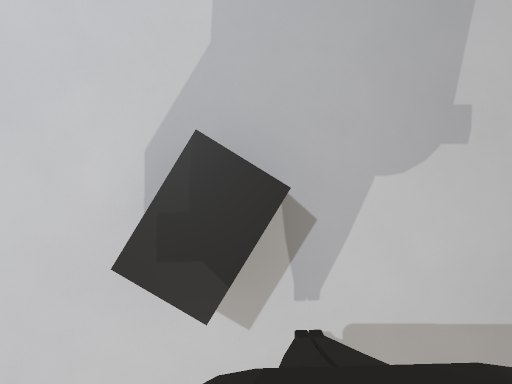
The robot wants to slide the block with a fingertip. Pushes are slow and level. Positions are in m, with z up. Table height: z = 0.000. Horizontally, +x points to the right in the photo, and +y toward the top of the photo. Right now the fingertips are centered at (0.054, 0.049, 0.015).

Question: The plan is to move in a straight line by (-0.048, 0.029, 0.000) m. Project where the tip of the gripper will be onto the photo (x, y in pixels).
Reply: (194, 277)

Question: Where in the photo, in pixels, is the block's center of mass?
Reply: (207, 222)

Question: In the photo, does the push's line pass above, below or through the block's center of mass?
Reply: Below it

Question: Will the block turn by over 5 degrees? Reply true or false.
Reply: true
